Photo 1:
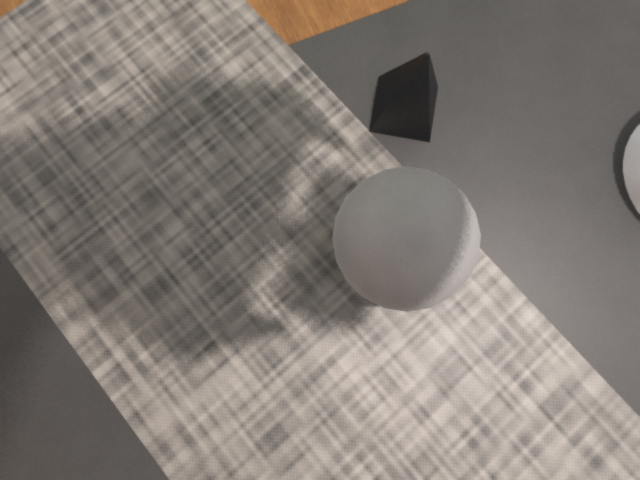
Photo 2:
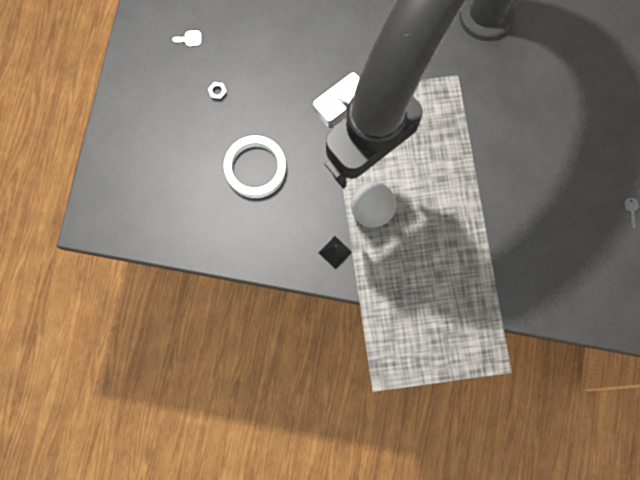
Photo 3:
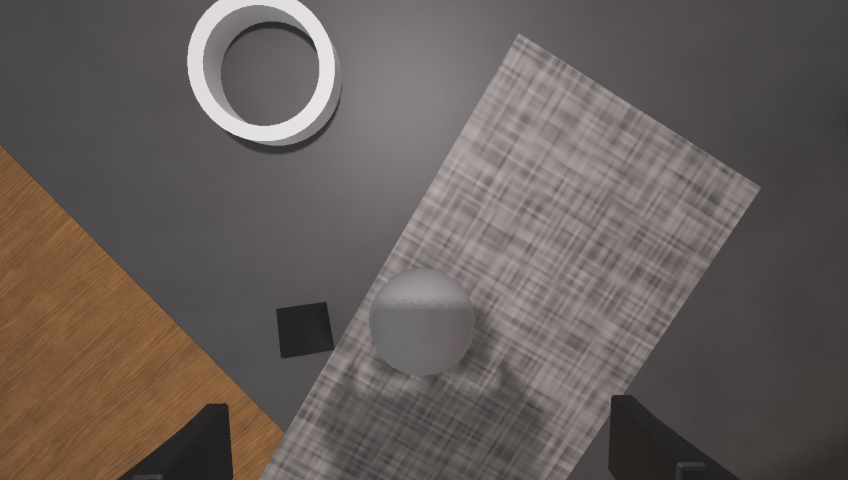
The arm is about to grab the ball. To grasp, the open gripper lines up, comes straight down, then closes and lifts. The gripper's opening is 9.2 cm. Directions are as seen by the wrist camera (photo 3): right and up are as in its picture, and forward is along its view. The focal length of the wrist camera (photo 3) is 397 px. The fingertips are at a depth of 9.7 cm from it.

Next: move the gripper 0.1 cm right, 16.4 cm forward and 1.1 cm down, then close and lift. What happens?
It's held firmly, and lifts cleanly.

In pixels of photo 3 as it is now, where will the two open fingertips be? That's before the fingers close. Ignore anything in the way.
[353, 331] and [493, 329]

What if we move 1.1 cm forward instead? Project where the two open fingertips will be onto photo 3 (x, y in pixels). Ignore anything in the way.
[251, 420] and [589, 412]

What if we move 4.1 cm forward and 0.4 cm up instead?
[288, 370] and [554, 365]

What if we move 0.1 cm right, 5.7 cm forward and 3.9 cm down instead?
[305, 468] and [543, 463]
